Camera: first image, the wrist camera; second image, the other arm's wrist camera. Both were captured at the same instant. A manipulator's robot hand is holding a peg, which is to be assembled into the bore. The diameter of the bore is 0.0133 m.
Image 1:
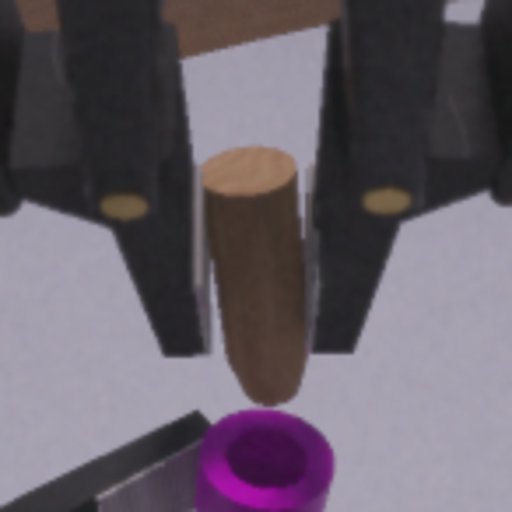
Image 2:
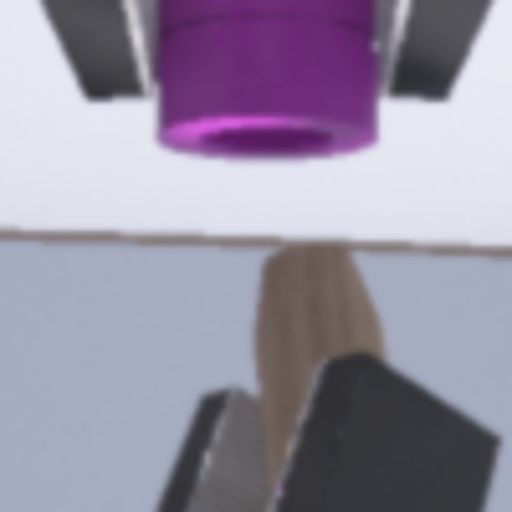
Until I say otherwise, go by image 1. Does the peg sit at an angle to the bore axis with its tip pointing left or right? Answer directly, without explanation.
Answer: Right

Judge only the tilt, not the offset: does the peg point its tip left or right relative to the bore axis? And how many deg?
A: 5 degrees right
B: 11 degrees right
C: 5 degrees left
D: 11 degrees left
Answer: B

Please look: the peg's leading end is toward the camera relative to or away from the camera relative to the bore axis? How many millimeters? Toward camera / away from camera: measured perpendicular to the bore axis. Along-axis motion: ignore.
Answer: Away, 4.3 mm

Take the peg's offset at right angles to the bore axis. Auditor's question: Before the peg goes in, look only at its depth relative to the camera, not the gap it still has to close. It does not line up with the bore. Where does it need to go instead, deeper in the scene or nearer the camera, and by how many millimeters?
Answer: Nearer the camera, 4.3 mm
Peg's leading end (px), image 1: [271, 386]
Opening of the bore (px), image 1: [267, 456]
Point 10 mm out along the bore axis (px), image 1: [275, 413]
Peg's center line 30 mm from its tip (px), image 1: [254, 228]
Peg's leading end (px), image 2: [306, 257]
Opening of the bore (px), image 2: [266, 140]
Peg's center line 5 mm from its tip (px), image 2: [313, 305]
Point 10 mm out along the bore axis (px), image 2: [266, 240]
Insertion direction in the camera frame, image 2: [0.00, -1.00, 0.03]
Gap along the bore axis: 11.4 mm
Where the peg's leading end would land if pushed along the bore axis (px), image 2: [306, 144]
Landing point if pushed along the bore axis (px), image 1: [263, 436]
